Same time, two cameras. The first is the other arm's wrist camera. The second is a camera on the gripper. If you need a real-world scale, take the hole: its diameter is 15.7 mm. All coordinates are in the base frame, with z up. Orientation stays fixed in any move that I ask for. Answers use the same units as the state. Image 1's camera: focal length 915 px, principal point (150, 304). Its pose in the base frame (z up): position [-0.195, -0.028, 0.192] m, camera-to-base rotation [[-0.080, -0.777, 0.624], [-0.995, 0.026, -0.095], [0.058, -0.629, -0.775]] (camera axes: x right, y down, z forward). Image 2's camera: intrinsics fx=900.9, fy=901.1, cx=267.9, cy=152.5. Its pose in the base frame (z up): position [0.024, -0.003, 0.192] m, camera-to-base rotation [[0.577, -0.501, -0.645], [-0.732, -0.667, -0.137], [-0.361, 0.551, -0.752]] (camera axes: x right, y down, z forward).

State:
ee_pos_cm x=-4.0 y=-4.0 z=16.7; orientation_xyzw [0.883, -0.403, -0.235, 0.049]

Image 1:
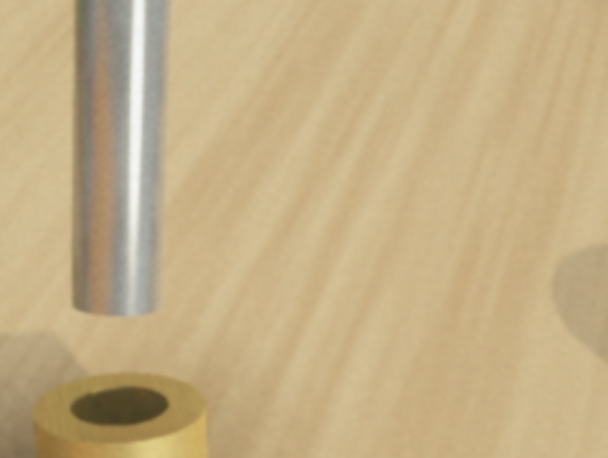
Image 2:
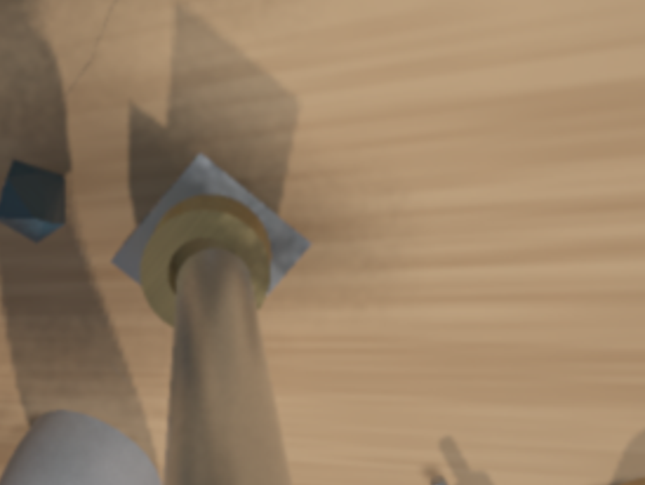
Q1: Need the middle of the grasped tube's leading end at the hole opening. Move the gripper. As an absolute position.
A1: x=-5.2 y=-4.0 z=15.6
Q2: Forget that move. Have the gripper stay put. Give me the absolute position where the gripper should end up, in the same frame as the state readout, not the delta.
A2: x=-4.0 y=-4.0 z=16.7
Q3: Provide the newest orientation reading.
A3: [0.883, -0.403, -0.235, 0.049]
